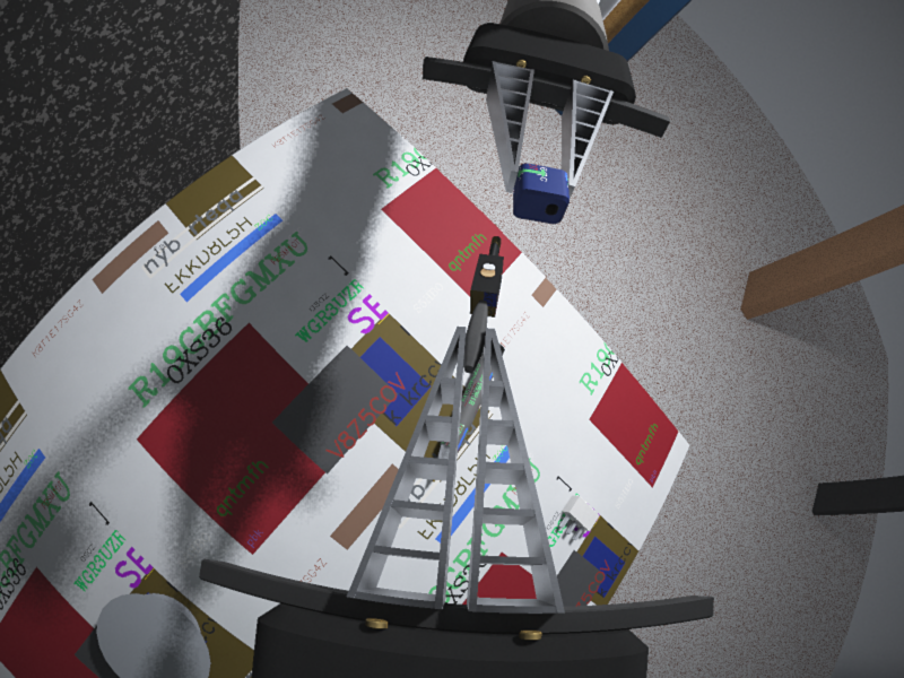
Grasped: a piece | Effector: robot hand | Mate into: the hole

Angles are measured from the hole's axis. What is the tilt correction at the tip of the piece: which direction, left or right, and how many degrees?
Left, 4°
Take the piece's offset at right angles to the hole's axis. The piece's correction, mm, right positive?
21 mm
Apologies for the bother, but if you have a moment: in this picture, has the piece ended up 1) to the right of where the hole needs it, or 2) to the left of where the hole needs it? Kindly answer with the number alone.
2
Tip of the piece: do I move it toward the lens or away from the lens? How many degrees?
Toward the lens, 16°
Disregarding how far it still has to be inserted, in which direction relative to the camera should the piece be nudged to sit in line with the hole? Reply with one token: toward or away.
toward
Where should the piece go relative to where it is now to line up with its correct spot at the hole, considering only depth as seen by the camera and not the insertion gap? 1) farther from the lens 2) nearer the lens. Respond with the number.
2
